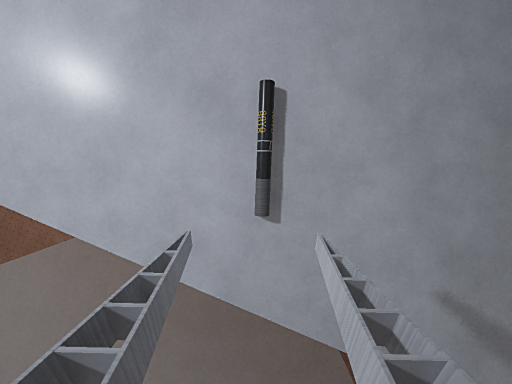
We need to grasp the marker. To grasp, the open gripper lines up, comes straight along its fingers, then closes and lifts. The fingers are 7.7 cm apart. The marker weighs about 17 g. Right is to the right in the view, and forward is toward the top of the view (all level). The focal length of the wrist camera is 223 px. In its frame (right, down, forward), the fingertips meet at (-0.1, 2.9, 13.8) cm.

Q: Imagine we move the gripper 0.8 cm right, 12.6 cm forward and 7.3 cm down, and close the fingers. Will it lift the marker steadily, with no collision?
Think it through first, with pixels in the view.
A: Open fingertips: (220, 75) and (306, 78)
Their height above the table: 4.2 cm
Way in: clear.
Between the pads: nothing. They close 2.5 cm short of it.
Answer: No.
